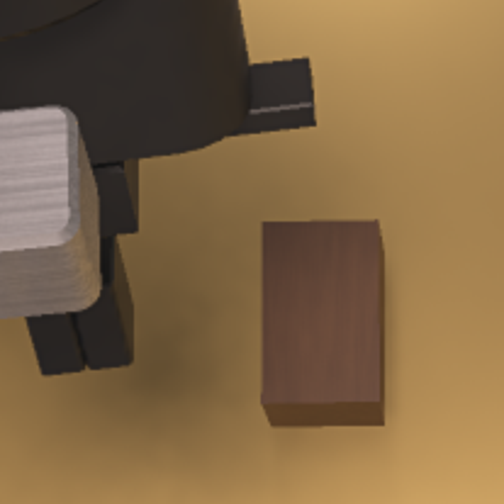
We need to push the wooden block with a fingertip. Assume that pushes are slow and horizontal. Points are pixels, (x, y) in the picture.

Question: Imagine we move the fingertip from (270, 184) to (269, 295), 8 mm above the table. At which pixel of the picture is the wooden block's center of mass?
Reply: (324, 324)

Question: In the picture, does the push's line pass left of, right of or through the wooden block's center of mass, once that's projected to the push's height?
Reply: Left of it

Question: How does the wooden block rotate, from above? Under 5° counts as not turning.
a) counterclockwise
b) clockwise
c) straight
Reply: a
